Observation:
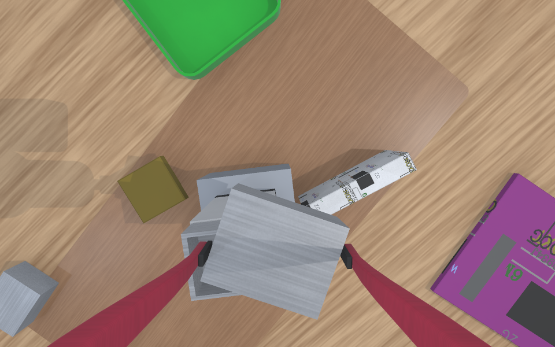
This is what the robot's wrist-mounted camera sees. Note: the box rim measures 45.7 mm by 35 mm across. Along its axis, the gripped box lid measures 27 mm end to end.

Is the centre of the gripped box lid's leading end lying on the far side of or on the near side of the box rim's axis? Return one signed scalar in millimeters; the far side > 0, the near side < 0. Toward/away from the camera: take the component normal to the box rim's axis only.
-17.9
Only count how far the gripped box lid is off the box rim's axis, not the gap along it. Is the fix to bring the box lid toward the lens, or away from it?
Away from the lens, 17.9 mm.
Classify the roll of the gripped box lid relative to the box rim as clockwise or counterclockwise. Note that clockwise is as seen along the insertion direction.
clockwise
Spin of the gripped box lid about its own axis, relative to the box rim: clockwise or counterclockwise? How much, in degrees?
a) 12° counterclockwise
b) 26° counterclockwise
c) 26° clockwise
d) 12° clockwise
c
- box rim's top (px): x=230, y=262
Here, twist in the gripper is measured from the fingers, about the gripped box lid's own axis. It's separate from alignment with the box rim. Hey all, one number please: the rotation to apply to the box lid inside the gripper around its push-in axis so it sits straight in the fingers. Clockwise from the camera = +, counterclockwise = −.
-18°
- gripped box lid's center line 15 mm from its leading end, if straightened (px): x=274, y=248
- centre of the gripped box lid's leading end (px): x=274, y=238
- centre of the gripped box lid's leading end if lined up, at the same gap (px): x=229, y=265
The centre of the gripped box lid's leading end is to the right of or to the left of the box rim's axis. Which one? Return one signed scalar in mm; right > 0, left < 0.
18.5
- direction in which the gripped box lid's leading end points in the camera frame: [-0.01, -0.05, 1.00]
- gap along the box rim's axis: 3.7 mm
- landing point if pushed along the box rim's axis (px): x=274, y=236
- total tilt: 3°
